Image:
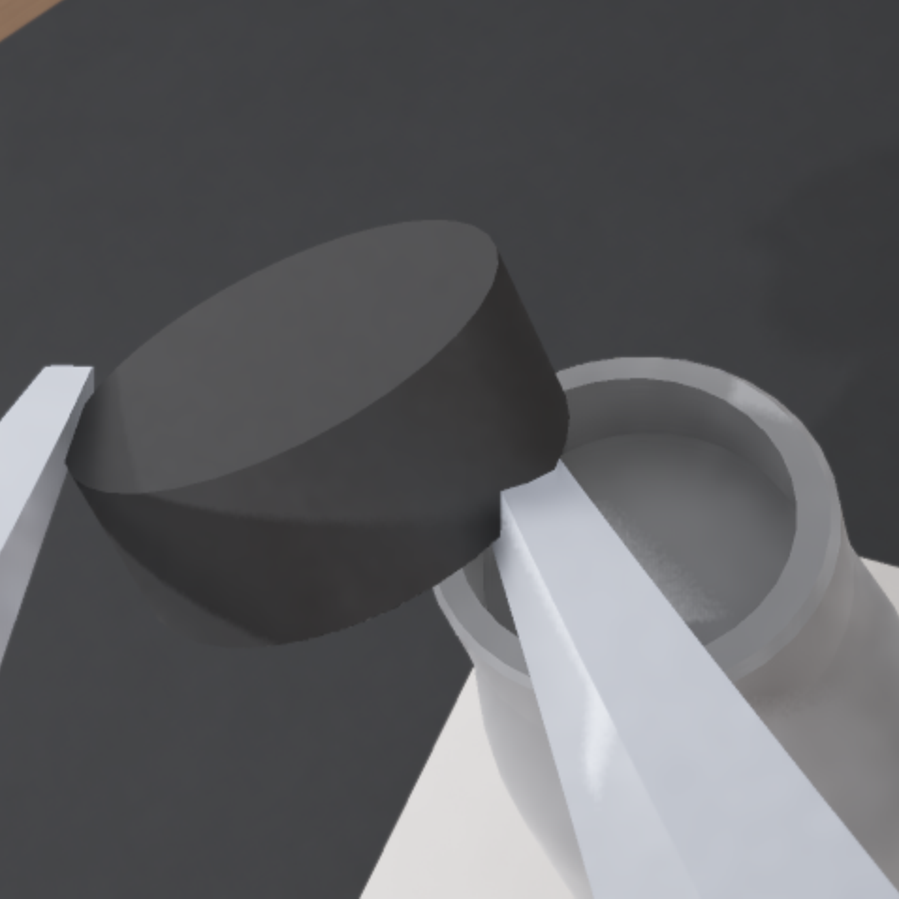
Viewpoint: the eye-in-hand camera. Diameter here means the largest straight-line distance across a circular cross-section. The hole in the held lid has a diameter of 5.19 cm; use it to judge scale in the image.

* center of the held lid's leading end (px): [348, 482]
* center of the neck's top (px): [615, 508]
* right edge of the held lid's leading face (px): [557, 383]
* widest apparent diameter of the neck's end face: 402 px
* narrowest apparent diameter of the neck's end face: 334 px
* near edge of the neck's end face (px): [719, 673]
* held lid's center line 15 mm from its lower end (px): [294, 380]
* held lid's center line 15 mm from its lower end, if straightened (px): [301, 406]
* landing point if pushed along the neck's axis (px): [404, 572]

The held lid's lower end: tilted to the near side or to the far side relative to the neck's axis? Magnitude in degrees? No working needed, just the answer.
near side, 21°

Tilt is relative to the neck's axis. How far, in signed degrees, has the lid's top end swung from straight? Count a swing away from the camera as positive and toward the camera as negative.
+21°

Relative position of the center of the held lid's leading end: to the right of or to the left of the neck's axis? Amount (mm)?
left, 27.6 mm

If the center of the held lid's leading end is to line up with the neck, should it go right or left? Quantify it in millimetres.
right, 27.6 mm
